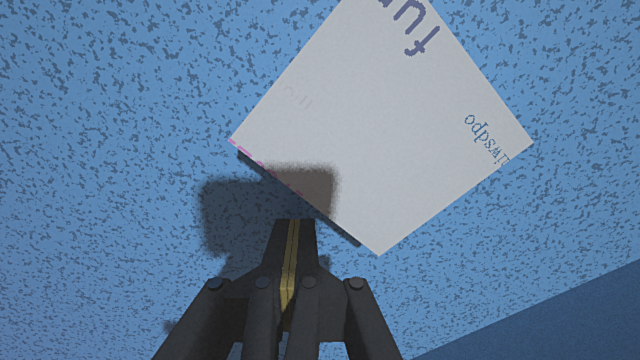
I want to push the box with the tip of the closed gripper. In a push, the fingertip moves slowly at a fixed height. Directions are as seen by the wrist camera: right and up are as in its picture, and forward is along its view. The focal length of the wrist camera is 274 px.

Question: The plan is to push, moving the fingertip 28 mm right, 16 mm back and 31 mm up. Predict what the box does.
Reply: It slides, and turns counterclockwise by about 25° (seen from above).

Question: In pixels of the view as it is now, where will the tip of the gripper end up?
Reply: (361, 170)

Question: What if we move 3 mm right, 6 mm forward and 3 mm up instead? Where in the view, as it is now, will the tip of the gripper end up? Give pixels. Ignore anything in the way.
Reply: (302, 230)
